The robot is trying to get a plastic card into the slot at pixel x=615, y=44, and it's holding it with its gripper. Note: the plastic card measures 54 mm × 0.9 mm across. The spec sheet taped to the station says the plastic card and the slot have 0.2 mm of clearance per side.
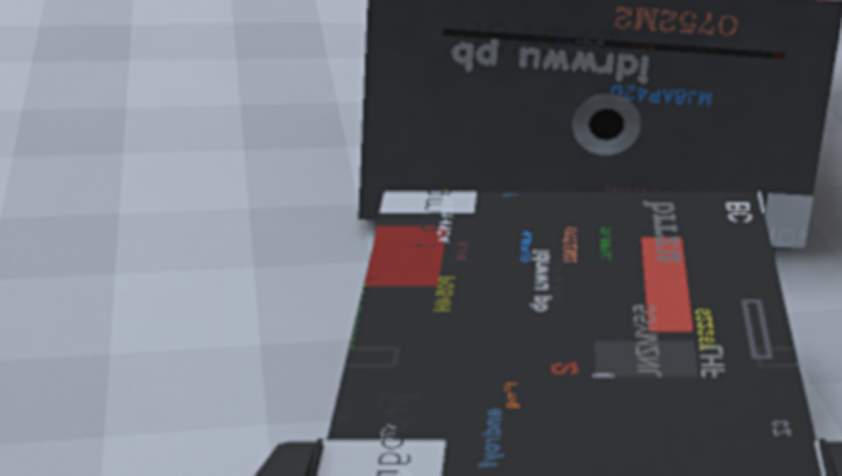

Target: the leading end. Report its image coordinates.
[572, 194]
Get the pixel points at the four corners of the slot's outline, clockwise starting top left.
[449, 28], [780, 51], [778, 59], [448, 36]
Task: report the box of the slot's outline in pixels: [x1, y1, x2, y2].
[448, 28, 780, 59]
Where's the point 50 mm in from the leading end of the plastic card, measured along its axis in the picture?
[571, 408]
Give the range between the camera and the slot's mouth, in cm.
24.0 cm
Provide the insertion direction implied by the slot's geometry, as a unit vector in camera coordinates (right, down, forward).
[-0.03, -0.38, 0.93]
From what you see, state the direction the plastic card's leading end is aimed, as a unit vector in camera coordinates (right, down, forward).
[0.00, -0.37, 0.93]
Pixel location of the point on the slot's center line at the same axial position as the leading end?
[625, 119]
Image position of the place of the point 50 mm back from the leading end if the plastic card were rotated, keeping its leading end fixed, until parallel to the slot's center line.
[585, 409]
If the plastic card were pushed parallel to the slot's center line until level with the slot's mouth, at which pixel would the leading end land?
[567, 112]
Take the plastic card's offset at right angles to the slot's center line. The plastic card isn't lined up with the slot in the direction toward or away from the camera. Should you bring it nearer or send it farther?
Nearer
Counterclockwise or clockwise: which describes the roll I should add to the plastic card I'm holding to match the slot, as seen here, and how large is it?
Clockwise, 5°.
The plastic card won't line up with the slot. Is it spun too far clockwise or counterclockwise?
It's spun 5° too far counterclockwise.
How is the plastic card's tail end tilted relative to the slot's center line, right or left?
Left
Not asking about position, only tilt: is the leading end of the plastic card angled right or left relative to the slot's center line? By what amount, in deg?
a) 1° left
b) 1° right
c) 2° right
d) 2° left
c
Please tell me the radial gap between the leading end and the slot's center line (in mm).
14.1 mm
